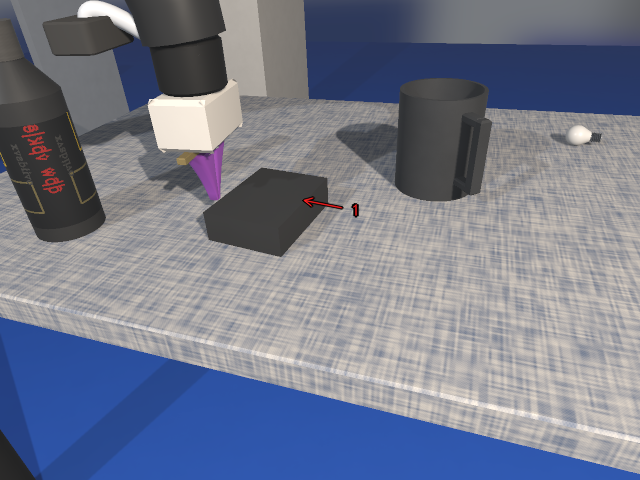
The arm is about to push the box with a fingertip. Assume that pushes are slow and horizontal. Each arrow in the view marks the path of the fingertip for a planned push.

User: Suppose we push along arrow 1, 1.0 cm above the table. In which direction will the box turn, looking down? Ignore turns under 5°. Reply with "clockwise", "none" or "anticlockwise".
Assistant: anticlockwise
